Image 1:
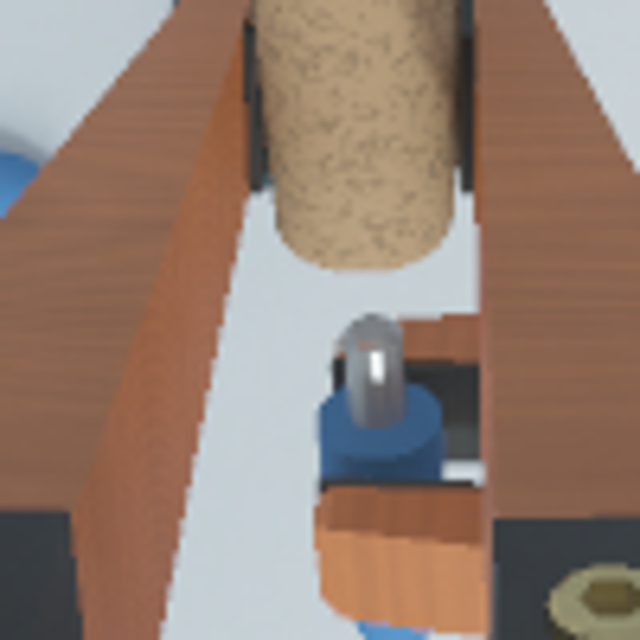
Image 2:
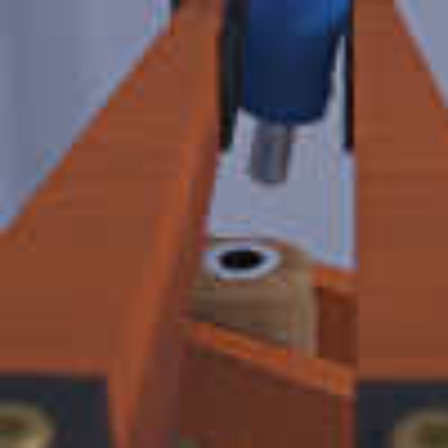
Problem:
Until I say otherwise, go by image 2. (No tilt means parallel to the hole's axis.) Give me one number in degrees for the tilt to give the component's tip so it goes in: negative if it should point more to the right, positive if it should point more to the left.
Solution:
-10°
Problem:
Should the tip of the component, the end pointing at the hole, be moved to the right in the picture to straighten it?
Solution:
Yes
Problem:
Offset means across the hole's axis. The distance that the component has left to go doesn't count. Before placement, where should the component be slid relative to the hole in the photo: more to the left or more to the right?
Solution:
It should be slid more to the left.
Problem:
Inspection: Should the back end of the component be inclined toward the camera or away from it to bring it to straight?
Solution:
The back end should be inclined 3° away from the camera.
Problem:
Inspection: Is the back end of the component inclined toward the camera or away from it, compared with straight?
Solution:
The back end is inclined 3° toward the camera.
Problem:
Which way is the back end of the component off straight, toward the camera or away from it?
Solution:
Toward the camera, by 3°.
